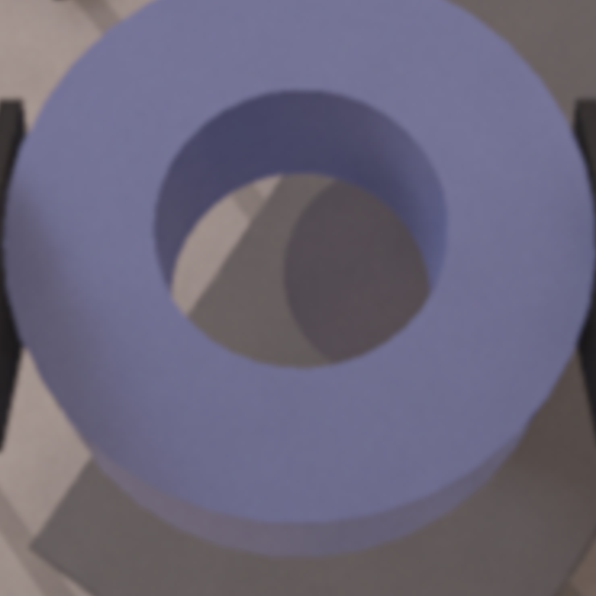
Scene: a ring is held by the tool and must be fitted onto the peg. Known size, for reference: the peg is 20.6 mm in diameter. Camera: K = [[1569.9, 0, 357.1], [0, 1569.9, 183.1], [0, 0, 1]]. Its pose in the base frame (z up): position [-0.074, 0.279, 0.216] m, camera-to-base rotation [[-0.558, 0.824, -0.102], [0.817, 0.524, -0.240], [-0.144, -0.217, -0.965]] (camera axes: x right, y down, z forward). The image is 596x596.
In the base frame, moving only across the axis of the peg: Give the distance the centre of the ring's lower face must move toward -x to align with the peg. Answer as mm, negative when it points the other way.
6.8
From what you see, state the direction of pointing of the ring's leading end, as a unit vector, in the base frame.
[0.22, -0.07, -0.97]
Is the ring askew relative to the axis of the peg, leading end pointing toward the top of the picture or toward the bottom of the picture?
Down
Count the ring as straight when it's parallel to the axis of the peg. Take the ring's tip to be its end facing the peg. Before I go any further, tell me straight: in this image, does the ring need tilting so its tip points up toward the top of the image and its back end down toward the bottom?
Yes
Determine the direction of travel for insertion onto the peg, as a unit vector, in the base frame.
[0.00, 0.00, -1.00]
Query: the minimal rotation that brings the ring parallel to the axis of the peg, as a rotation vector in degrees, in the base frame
[4, 12, 0]
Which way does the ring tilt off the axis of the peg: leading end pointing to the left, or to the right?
Left
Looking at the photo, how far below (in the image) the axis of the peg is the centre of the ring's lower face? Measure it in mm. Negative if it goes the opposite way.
3.7
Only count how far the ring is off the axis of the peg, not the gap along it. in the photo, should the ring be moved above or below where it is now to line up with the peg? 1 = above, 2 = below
1
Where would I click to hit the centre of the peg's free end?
(389, 269)
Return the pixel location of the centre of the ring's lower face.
(301, 294)
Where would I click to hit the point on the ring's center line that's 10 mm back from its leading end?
(301, 259)
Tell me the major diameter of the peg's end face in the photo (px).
217
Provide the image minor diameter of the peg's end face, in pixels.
211
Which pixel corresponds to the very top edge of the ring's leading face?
(303, 60)
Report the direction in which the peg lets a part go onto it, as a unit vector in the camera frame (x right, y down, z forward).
[0.14, 0.22, 0.97]
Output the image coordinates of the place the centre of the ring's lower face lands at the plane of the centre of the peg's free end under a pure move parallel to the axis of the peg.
(320, 309)
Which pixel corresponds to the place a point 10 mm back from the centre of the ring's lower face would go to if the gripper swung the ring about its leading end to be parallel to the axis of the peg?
(280, 276)
